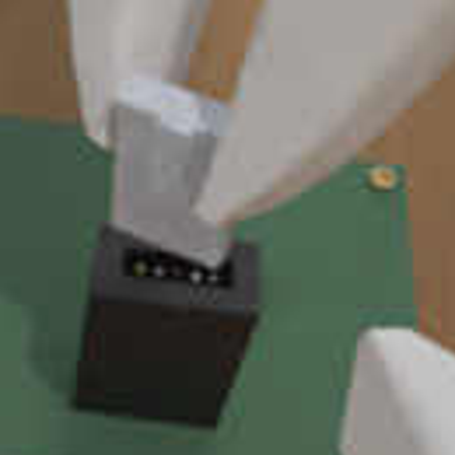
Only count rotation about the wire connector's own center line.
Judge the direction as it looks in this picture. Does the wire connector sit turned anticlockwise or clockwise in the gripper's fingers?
Anticlockwise

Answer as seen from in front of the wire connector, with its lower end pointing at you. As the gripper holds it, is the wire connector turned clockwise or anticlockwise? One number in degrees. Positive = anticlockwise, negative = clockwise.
-22

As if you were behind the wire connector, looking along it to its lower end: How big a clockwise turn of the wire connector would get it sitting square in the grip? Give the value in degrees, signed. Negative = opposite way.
+22
